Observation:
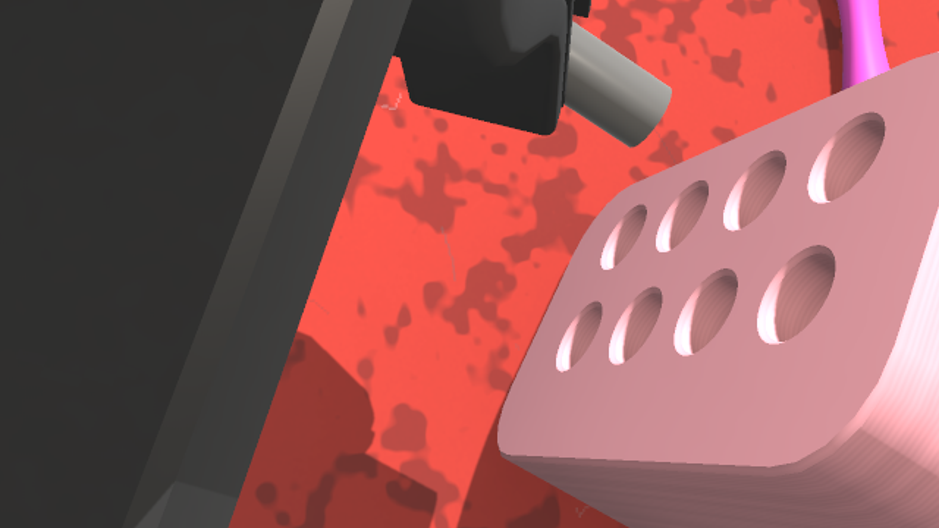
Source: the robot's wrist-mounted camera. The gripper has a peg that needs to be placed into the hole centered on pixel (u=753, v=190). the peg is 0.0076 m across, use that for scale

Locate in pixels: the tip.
[649, 117]

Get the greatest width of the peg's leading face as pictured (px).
72 px

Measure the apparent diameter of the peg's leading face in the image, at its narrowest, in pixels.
21 px

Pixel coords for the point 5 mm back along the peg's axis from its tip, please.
[610, 91]

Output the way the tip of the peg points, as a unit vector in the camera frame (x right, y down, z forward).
[0.82, 0.52, 0.22]

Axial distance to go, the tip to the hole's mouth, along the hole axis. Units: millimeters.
11.8 mm

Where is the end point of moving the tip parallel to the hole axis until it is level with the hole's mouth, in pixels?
[736, 175]

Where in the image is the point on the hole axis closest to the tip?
[661, 128]

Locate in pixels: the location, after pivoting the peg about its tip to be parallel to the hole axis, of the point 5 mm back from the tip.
[610, 91]

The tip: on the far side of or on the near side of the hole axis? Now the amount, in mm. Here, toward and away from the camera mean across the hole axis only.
far side, 5.8 mm

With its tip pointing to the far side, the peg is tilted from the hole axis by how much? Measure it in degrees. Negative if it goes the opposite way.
0

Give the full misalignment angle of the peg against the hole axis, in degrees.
0 degrees
